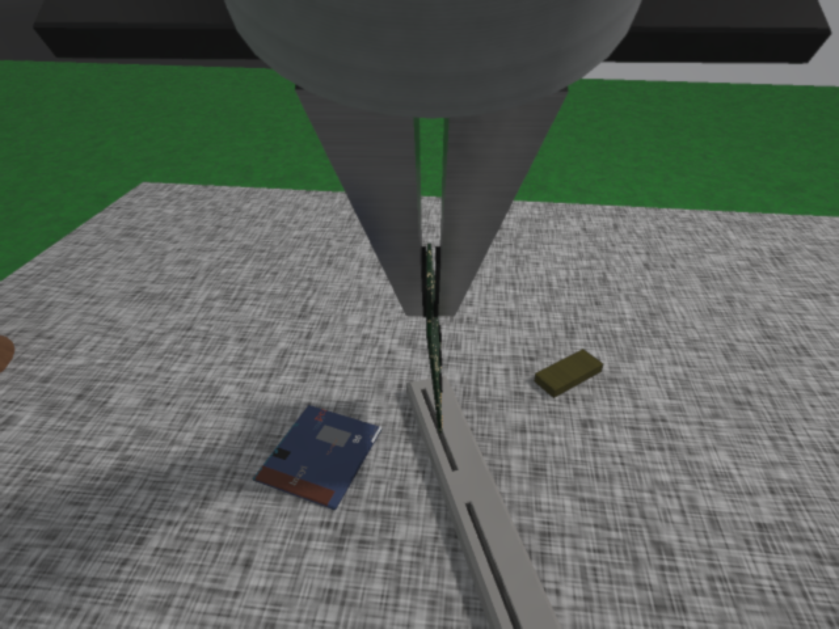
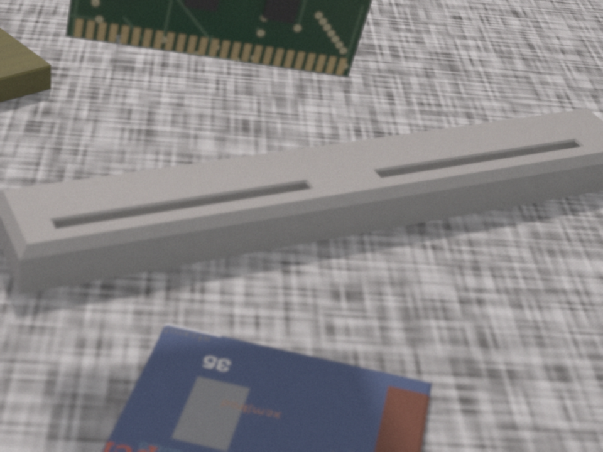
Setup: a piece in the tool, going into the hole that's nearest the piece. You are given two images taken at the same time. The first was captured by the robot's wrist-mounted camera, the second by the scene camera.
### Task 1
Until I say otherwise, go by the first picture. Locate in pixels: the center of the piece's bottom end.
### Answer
(439, 383)
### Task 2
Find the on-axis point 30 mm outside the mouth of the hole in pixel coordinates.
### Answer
(438, 382)
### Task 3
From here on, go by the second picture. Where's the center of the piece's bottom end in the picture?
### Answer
(210, 56)
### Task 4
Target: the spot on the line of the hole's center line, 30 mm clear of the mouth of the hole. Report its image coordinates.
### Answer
(197, 64)
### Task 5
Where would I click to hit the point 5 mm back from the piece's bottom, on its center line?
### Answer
(216, 32)
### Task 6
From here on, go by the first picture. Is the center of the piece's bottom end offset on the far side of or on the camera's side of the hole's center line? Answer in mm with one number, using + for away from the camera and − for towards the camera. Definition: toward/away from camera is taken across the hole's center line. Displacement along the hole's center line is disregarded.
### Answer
-2
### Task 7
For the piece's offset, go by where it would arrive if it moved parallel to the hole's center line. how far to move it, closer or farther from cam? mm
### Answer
farther, 2 mm
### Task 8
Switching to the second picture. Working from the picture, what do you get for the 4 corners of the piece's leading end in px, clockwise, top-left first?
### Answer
(69, 33), (343, 72), (344, 77), (69, 37)
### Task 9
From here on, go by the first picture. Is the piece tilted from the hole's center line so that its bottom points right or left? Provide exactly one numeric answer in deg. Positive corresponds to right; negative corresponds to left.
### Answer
5
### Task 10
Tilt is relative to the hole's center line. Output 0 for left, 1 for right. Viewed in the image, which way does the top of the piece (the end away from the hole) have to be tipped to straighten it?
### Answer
1
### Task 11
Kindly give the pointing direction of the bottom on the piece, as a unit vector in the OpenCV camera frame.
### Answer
[0.08, 0.71, 0.70]
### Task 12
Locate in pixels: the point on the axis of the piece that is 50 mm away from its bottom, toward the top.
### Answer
(430, 299)
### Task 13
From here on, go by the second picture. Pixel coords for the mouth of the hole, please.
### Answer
(187, 202)
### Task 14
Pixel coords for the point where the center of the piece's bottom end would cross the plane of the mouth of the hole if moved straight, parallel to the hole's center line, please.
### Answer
(199, 201)
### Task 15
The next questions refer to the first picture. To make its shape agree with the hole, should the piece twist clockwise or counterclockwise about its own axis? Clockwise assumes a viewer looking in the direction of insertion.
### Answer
Counterclockwise
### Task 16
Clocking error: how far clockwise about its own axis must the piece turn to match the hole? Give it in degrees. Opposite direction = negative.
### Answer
-17
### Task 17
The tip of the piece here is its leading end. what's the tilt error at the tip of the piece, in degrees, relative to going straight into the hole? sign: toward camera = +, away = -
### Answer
-7°
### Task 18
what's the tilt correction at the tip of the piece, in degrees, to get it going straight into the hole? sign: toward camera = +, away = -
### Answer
+7°
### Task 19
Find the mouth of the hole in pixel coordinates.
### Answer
(437, 426)
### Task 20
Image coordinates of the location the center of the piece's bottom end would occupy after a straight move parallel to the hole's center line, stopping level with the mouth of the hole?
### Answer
(438, 429)
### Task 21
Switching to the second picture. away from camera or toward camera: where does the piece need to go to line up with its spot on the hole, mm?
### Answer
toward camera, 1 mm
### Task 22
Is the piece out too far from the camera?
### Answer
Yes
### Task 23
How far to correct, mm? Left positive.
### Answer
2 mm
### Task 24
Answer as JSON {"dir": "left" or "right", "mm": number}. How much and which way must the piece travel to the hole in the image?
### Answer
{"dir": "left", "mm": 2}
